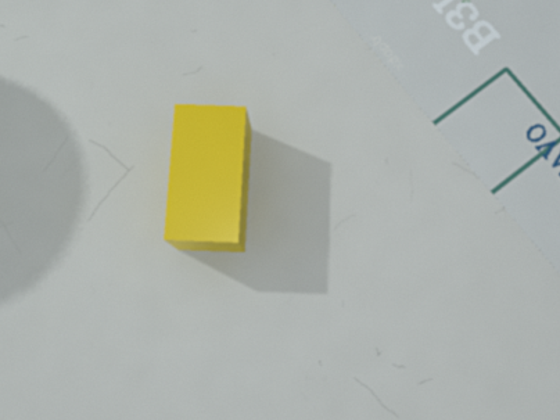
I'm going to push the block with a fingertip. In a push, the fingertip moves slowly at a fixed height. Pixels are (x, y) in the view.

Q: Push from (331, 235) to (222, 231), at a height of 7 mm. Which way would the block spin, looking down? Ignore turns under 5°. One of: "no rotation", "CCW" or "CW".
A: CW
